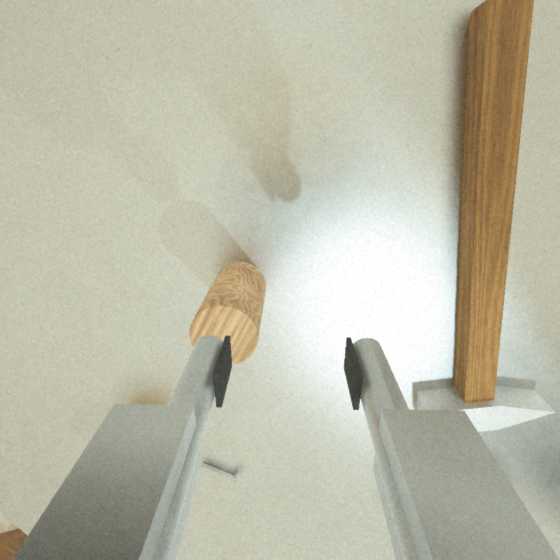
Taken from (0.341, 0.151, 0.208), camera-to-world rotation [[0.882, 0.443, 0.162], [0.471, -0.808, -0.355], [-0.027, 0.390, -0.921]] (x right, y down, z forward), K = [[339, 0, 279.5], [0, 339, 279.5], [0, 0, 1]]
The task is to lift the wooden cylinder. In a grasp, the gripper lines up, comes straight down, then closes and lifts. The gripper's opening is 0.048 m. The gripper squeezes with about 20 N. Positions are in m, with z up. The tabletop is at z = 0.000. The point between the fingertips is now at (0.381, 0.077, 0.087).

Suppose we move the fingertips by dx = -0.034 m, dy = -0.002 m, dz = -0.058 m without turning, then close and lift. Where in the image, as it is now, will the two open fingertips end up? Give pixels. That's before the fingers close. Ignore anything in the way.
(192, 269) and (276, 269)

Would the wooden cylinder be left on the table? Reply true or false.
true
